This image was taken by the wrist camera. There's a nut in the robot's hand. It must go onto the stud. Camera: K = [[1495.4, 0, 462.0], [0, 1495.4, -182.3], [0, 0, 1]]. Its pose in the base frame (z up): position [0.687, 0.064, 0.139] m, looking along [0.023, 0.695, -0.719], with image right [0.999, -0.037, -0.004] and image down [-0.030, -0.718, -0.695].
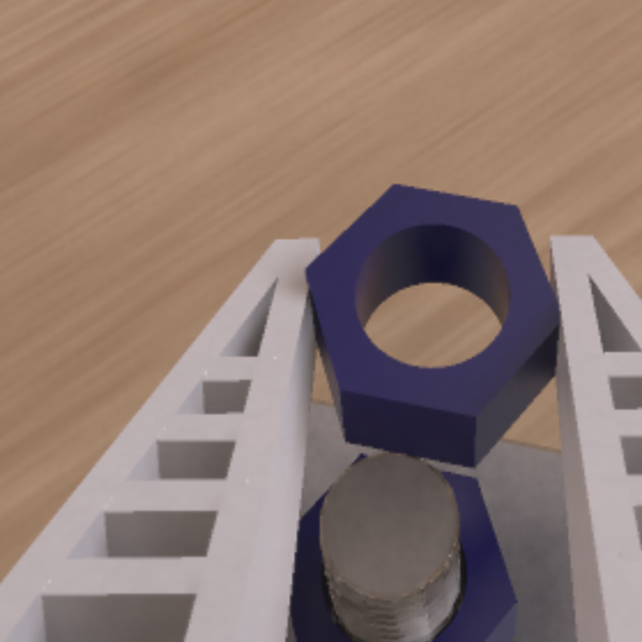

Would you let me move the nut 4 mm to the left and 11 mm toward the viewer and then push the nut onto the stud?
Yes. It's already straight, so go ahead.
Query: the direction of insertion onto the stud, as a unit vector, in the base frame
[0.00, 0.00, -1.00]
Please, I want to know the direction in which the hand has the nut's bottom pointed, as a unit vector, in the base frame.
[-0.01, -0.03, -1.00]
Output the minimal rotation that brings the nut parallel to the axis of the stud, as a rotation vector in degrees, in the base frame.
[2, -1, 0]
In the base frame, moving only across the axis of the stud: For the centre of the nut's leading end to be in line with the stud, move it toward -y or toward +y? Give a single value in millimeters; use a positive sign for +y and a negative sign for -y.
-11
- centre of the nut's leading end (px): (433, 350)
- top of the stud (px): (388, 521)
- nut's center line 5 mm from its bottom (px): (433, 317)
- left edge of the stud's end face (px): (319, 528)
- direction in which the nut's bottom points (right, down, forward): [-0.01, 0.72, 0.70]
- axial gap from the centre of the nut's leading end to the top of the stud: 1 mm
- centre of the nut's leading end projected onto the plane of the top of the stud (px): (433, 358)
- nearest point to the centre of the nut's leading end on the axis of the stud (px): (387, 514)
